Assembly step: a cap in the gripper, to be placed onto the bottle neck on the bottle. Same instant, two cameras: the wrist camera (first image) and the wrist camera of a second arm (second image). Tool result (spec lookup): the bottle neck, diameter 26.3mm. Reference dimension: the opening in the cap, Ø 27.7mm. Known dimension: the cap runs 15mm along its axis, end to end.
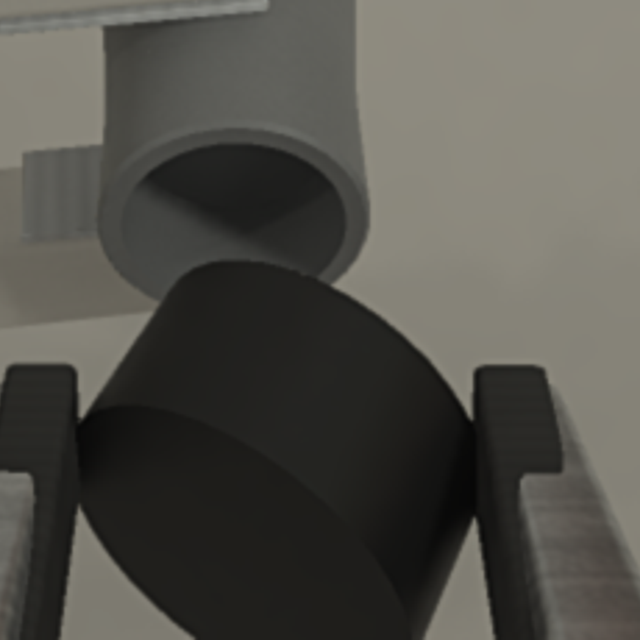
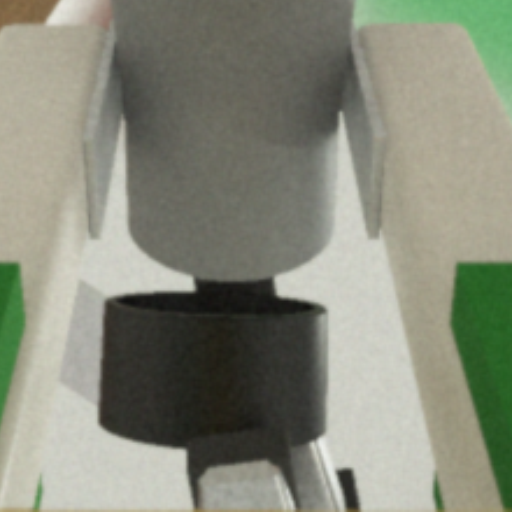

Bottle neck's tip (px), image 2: [230, 221]

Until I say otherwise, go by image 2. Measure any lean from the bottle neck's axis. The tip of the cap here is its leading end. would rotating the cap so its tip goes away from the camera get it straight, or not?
no

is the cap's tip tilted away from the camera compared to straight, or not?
yes
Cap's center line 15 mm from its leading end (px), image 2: [212, 419]
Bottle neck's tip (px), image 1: [234, 226]
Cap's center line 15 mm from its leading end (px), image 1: [232, 552]
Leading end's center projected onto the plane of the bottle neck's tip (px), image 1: [305, 238]

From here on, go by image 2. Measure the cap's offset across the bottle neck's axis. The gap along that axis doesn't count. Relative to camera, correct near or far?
Near

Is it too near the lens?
No
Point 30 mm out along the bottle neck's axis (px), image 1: [241, 533]
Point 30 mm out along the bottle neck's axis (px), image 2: [229, 415]

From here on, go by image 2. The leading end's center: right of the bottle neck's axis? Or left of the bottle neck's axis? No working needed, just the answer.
Left

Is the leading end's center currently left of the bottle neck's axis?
Yes
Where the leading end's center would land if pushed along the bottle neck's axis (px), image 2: [215, 193]
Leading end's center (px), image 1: [317, 398]

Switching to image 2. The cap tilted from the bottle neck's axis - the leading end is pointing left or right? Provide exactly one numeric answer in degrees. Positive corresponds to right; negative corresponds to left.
1

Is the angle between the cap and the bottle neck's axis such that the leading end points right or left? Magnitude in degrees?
Right, 1°
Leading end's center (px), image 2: [215, 302]
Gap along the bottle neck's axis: 17 mm

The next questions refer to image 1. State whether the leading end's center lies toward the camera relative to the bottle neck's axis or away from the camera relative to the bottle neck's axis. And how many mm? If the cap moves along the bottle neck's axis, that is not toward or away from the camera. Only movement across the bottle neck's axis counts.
Away, 2 mm

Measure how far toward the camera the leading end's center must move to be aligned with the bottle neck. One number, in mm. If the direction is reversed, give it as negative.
2
